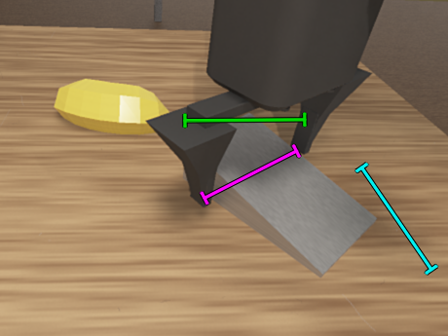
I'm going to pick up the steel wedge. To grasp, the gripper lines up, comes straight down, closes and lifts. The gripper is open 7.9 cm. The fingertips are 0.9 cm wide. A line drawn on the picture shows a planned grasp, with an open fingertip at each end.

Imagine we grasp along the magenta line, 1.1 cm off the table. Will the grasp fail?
No
